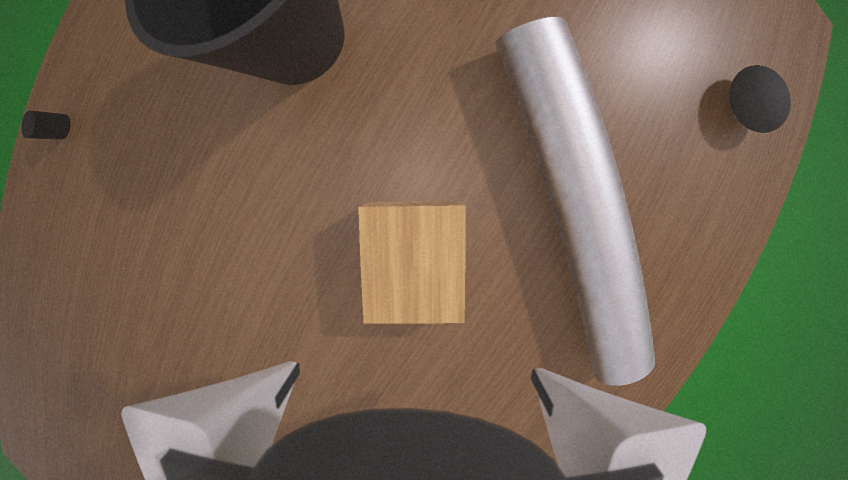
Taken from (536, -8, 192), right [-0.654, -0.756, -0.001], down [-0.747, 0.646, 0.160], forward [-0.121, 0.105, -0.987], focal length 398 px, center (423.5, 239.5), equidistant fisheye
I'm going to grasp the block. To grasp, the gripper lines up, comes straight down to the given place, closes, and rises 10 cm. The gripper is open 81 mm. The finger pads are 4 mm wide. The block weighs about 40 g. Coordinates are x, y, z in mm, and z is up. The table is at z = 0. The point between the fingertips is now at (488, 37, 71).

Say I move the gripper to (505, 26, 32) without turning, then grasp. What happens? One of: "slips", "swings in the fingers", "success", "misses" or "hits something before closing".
misses
